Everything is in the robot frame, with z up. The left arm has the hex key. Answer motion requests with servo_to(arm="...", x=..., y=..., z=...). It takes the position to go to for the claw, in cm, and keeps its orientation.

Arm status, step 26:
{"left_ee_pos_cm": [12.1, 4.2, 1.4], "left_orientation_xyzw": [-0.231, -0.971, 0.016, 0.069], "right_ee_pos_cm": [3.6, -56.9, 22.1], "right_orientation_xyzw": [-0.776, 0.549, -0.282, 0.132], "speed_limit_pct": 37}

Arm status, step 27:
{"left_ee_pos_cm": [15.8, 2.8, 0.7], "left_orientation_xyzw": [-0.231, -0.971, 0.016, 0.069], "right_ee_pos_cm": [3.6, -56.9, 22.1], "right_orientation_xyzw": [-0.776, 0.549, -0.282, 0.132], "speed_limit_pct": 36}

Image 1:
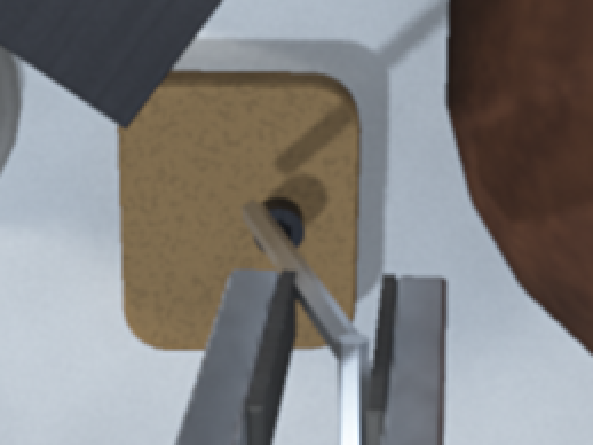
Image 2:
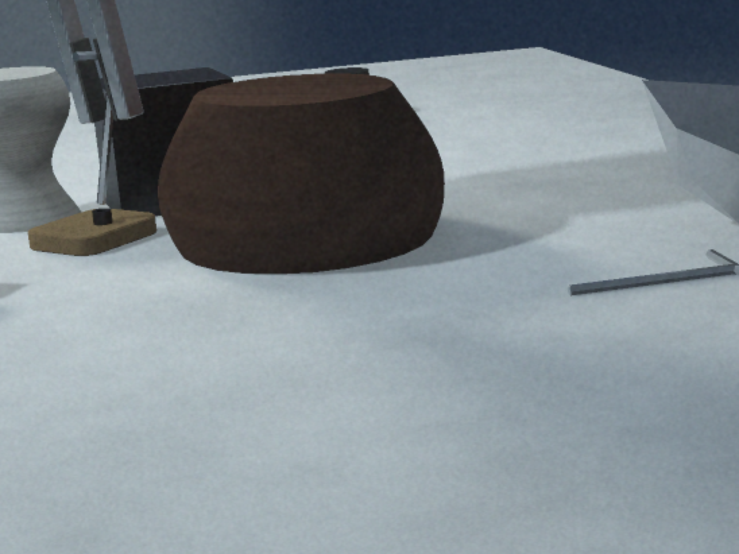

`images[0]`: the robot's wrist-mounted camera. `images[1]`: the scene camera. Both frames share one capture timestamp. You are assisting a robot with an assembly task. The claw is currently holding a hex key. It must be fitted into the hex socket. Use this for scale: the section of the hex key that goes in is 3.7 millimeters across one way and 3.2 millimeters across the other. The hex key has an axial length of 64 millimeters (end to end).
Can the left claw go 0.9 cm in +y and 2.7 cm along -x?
servo_to(arm="left", x=13.1, y=3.7, z=0.7)
